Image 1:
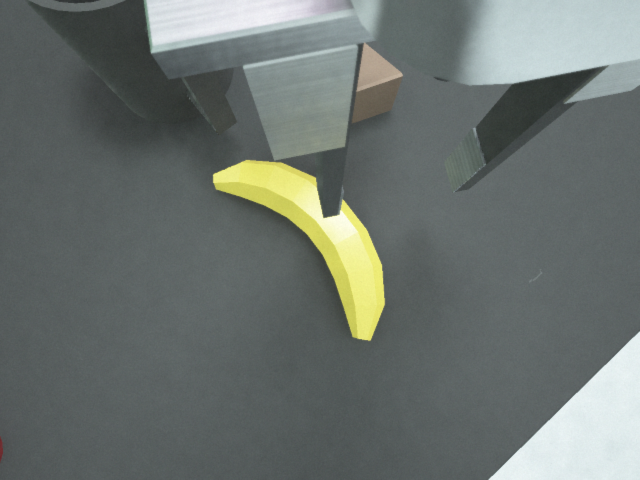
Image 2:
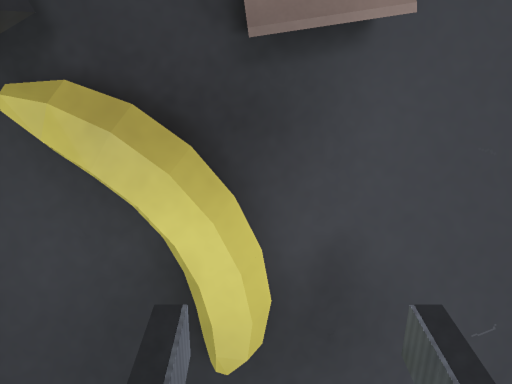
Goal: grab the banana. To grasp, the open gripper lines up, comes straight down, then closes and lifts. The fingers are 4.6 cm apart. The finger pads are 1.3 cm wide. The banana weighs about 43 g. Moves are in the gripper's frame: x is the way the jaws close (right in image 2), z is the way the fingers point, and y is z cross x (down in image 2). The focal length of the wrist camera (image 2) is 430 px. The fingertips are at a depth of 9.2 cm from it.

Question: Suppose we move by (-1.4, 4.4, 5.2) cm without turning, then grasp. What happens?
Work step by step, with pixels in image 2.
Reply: Open fingertips: (175, 334) and (302, 334)
Their height above the table: 0.6 cm
Way in: clear.
The fingers overlap it by 1.4 cm from their tips.
Width at the pads: 2.2 cm
Once gripped, the pads press on it about 10° from head-on.
Weight: about 43 g
Center of mass: (180, 226), 4.8 cm horizontally from the middle of where it's gripped
The pads can hold that.
Answer: It's held firmly, and lifts cleanly.

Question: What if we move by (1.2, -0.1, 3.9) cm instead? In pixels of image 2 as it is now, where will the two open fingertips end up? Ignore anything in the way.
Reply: (246, 239) and (401, 240)
